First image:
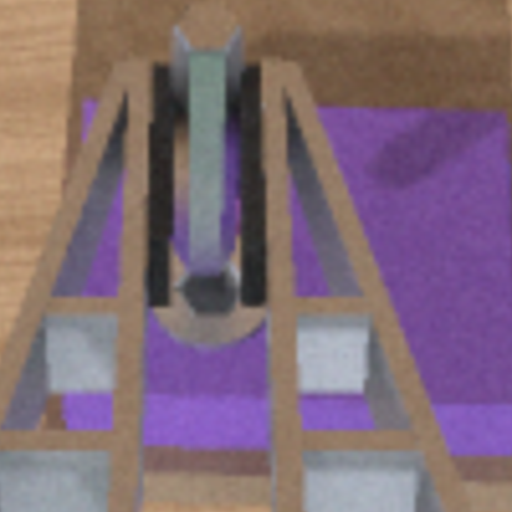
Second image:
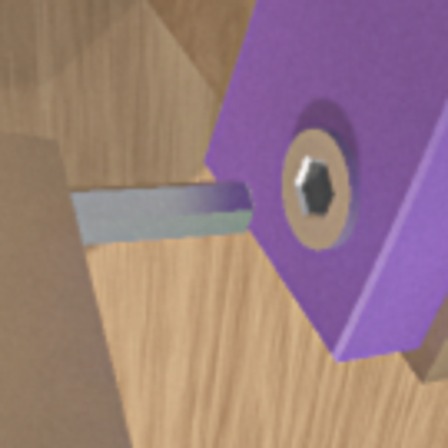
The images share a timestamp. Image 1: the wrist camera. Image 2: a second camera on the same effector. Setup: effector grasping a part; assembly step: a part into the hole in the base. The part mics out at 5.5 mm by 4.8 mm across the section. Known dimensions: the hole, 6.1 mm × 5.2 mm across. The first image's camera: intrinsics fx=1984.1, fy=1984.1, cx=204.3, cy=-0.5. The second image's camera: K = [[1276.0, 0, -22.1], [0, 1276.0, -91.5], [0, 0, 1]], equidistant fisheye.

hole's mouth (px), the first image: (211, 287)
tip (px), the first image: (204, 252)
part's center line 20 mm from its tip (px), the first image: (206, 139)
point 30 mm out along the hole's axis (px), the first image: (212, 123)
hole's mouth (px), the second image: (314, 189)
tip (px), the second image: (241, 206)
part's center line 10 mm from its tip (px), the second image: (147, 212)
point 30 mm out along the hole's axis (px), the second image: (27, 210)
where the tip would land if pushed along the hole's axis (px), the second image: (316, 199)
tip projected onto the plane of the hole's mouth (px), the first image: (204, 294)
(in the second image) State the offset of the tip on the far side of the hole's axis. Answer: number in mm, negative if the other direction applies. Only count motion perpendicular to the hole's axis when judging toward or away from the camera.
-0.2
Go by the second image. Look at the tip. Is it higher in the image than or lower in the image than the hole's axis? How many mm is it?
1.0 mm lower
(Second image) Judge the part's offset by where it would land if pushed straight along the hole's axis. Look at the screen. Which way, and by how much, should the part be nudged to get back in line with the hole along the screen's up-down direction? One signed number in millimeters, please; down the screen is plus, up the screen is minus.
-1.0 mm
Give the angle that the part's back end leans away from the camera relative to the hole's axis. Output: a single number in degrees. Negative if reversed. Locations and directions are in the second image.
0
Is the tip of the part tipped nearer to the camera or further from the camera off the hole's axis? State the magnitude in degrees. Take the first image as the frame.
0 degrees
